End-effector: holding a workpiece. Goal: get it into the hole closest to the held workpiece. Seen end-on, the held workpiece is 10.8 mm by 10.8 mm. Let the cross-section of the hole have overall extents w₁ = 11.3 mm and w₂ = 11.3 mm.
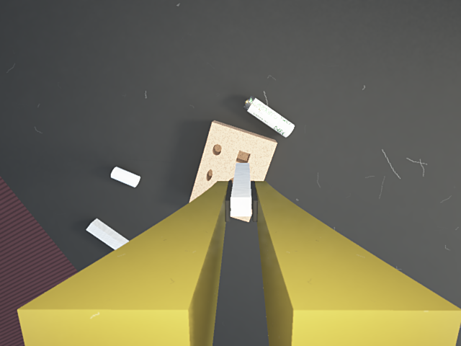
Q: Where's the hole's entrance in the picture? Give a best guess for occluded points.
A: (242, 157)
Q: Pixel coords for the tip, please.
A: (242, 169)
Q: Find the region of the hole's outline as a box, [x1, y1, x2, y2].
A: [235, 150, 250, 165]
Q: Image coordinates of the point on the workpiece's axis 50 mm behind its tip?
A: (241, 191)
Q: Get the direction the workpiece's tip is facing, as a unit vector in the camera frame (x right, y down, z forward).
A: [0.01, -0.27, 0.96]
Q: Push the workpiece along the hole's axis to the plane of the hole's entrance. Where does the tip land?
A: (243, 157)
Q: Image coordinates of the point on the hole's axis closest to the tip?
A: (242, 170)
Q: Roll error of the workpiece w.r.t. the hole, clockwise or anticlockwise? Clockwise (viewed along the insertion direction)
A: anticlockwise
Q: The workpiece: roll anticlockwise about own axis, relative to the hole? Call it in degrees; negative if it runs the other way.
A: +17
